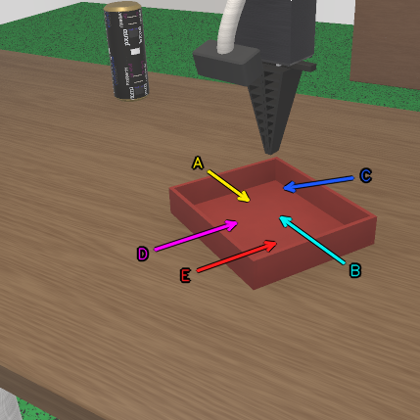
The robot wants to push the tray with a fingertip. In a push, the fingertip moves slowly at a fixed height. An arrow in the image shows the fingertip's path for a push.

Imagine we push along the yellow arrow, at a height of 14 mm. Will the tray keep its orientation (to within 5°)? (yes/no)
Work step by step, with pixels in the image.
The push goes from (208, 171) to (247, 199).
In the image, it goes mostly right.
The center of mass is at (266, 219). Projected to the push's height, it's at (266, 214).
The push's line passes through the center of mass.
Pushing right, through the center of mass, slides it with almost no turn.
Answer: yes
